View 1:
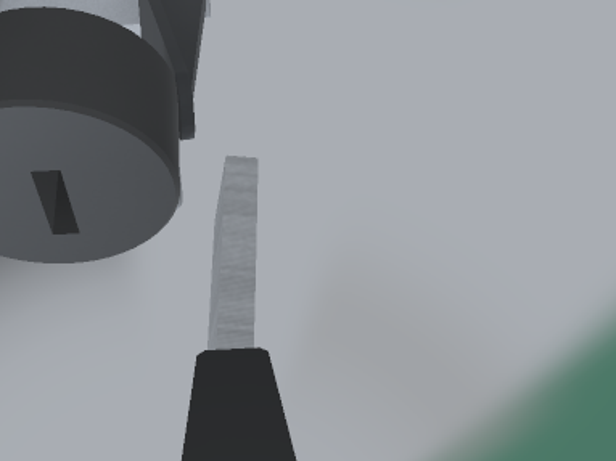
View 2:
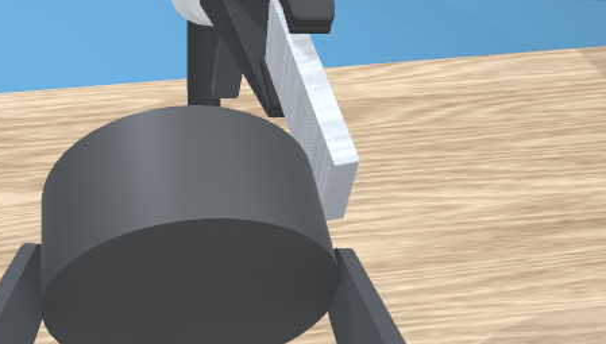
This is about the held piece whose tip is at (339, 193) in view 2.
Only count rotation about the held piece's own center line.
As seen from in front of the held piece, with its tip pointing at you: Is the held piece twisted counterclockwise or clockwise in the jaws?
Counterclockwise
